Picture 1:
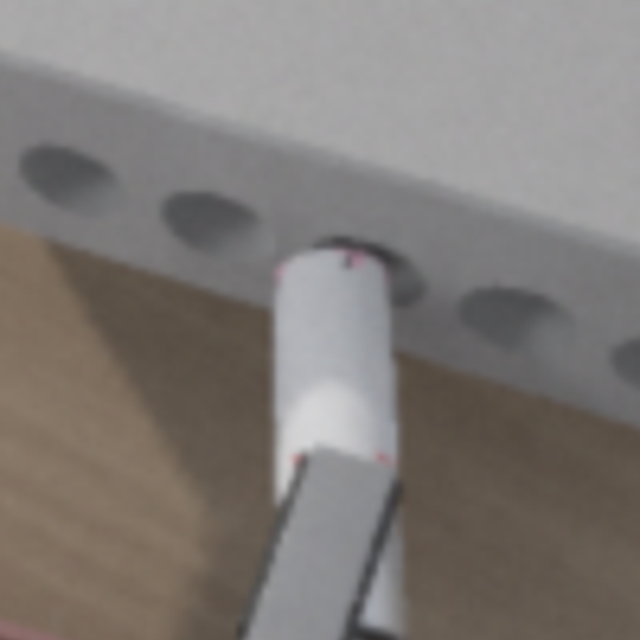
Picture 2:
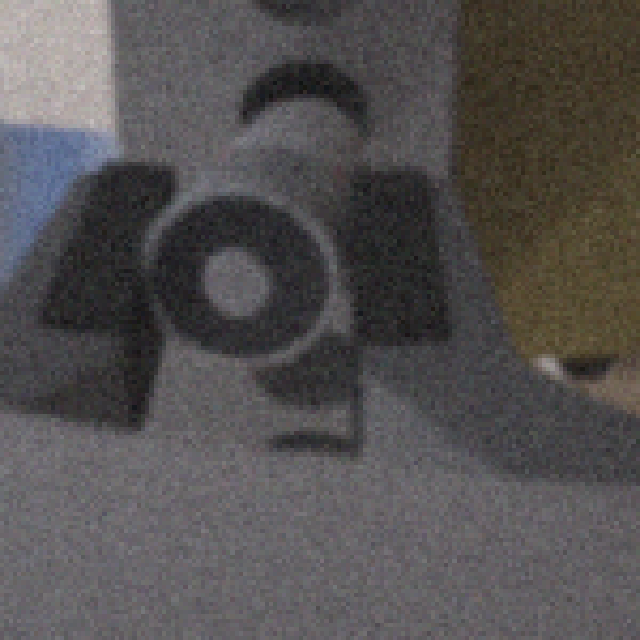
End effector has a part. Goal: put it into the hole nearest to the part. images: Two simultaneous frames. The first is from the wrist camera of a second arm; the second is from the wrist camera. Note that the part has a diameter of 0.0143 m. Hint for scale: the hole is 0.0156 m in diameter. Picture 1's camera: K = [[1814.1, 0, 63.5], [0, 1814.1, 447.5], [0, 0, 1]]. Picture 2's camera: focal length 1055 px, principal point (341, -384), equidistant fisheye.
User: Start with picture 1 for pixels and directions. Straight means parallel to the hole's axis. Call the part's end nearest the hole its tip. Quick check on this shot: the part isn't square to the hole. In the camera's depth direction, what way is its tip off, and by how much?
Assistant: Away from the camera, 4°

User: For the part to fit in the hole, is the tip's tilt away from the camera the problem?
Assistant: Yes

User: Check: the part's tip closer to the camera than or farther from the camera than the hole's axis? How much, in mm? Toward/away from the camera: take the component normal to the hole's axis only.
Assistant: 0.0 mm

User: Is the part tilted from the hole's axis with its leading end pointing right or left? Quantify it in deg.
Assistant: 18° left

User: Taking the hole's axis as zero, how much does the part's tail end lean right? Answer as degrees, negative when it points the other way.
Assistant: 18
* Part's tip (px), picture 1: (330, 278)
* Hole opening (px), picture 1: (365, 273)
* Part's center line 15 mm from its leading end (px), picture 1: (334, 381)
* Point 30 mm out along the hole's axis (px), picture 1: (294, 477)
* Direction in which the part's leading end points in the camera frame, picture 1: [0.03, -0.89, 0.45]
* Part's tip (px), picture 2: (303, 156)
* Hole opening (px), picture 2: (305, 118)
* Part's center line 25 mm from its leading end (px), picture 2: (279, 204)
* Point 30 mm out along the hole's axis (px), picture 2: (295, 261)
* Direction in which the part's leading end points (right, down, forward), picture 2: [0.06, 0.32, 0.95]
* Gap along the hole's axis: 2.2 mm
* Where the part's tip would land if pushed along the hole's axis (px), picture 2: (304, 148)
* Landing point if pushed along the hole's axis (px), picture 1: (335, 263)

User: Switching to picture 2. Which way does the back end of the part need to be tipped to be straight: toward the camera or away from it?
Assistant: The back end needs to be tipped away from the camera.

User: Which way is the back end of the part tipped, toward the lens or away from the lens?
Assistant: Toward the lens

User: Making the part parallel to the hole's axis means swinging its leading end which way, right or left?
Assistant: Left

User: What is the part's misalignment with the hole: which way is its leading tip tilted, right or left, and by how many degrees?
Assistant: Right, 5 degrees
